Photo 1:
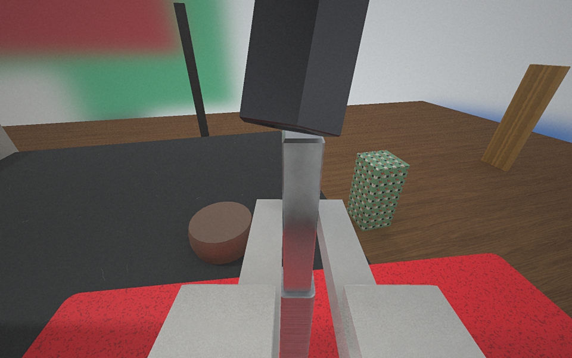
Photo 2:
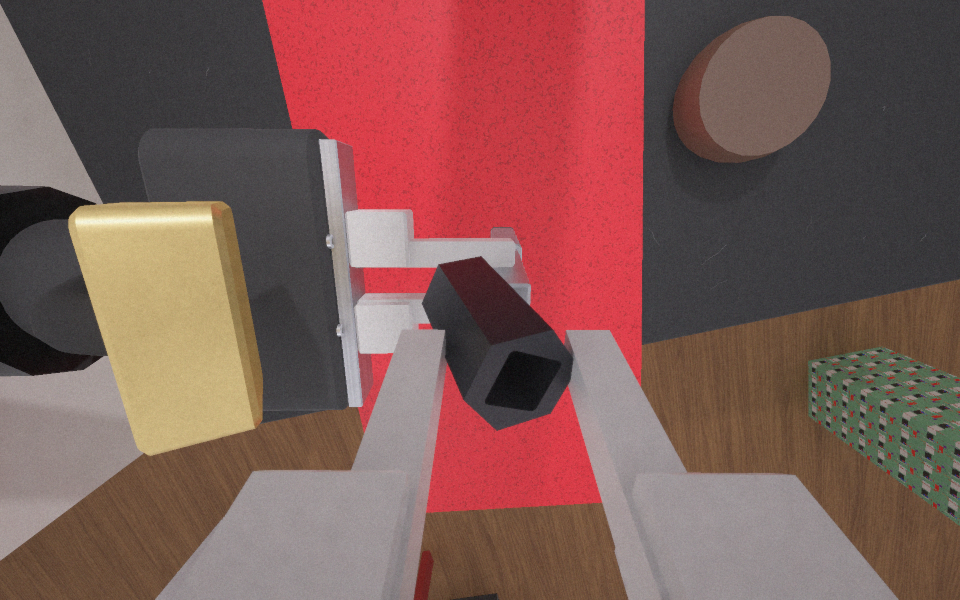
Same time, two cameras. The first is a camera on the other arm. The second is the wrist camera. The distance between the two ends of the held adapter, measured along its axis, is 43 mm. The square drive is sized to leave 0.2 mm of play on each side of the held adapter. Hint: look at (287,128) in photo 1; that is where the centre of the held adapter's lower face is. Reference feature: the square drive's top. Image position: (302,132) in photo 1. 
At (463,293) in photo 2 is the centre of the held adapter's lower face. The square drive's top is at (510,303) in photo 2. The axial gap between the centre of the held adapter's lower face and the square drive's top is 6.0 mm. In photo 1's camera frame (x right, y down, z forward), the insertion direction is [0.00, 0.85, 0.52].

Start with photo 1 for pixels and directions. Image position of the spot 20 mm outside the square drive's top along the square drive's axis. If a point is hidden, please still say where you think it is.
(305,59)
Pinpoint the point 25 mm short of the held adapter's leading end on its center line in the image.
(307,15)
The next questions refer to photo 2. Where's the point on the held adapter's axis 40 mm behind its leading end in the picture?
(517,373)
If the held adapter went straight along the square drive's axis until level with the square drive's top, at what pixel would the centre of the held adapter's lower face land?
(464,288)
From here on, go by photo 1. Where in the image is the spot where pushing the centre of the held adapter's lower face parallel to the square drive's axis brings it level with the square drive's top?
(287,151)
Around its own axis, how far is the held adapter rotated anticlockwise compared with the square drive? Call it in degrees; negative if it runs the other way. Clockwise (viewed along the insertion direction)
-24
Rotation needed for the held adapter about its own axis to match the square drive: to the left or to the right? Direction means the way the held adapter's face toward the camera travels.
right
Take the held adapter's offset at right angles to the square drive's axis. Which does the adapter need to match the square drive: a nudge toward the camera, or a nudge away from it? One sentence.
It needs a nudge away from the camera.
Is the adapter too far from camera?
No
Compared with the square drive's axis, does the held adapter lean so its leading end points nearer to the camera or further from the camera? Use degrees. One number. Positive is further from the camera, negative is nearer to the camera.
-22
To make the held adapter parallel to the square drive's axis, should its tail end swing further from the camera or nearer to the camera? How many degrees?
nearer, 22°
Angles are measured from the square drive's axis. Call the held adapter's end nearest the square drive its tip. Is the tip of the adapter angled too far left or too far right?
Too far left
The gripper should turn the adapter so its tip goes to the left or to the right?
So the tip goes to the right.
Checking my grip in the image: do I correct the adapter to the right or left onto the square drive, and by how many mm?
Right, 4 mm
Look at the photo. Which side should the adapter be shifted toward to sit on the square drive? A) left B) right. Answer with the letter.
B
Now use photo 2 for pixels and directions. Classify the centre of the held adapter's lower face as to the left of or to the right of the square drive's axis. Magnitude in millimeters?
left, 15 mm
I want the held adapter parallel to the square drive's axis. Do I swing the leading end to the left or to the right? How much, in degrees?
right, 22°
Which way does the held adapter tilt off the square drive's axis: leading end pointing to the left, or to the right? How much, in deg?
left, 22°
